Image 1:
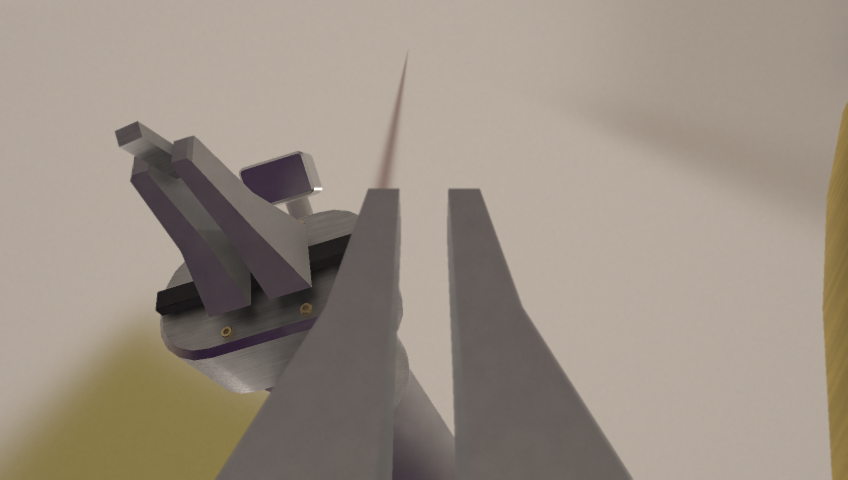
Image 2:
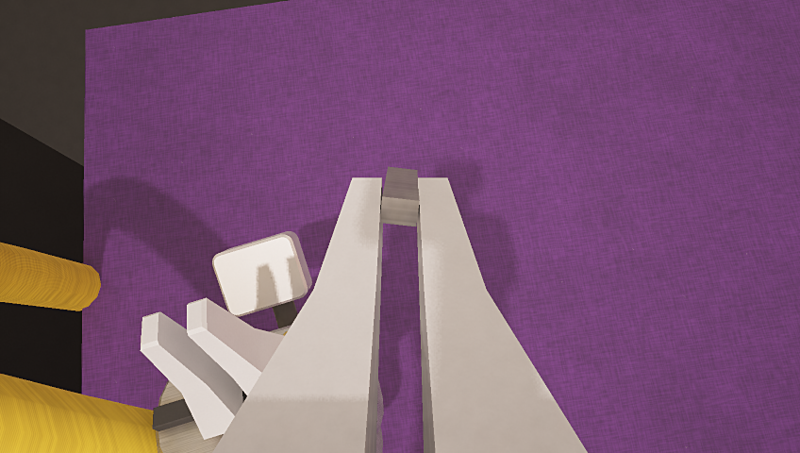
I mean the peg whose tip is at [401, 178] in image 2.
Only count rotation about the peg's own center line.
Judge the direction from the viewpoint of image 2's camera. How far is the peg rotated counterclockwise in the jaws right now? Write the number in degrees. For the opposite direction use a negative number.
-6
